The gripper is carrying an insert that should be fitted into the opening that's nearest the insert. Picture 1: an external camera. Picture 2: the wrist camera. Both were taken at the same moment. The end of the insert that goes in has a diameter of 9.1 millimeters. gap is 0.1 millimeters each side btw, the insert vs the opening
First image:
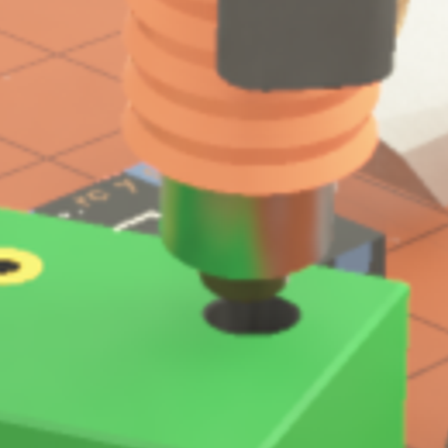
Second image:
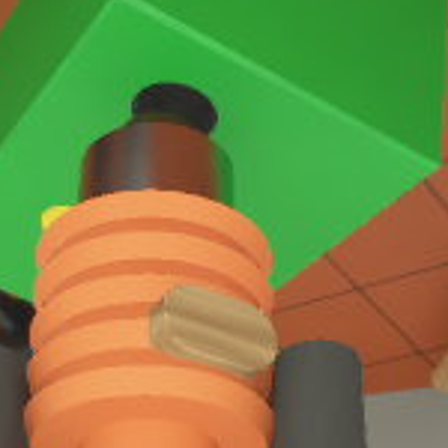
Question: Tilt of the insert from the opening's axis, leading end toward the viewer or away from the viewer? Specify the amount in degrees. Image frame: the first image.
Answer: 7° away
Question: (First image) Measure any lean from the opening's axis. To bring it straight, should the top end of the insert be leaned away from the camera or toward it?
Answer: Lean it 7 degrees away from the camera.
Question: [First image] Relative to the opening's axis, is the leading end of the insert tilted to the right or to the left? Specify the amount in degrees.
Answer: 1° left
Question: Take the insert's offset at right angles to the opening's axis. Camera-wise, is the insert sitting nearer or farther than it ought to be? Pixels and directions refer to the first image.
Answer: farther
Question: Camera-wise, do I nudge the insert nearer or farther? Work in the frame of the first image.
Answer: nearer
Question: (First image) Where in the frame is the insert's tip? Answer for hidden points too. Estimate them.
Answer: x=244, y=278
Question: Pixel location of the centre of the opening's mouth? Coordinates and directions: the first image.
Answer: x=251, y=314
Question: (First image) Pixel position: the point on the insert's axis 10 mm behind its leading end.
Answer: x=247, y=193
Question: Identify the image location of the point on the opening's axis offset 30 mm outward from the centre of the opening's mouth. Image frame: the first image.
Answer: x=254, y=32
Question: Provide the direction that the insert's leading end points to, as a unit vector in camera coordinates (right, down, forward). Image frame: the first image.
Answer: [-0.05, 0.79, 0.61]
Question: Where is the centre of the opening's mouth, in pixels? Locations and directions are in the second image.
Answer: x=174, y=113
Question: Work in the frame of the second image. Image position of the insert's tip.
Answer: x=157, y=137
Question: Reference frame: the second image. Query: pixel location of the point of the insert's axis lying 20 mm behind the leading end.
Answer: x=153, y=283
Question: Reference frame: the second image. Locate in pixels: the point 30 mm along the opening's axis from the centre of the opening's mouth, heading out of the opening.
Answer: x=132, y=335
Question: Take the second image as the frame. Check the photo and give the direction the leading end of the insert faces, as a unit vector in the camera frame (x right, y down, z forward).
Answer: [0.00, -0.87, 0.49]
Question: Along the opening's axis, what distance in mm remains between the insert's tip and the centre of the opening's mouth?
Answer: 3.3 mm
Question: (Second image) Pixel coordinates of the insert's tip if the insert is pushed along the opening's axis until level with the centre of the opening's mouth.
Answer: x=162, y=115
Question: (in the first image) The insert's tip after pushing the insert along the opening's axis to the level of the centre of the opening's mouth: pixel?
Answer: x=243, y=308
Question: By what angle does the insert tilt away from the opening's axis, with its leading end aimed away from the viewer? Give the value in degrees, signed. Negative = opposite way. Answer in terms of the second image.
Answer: 1
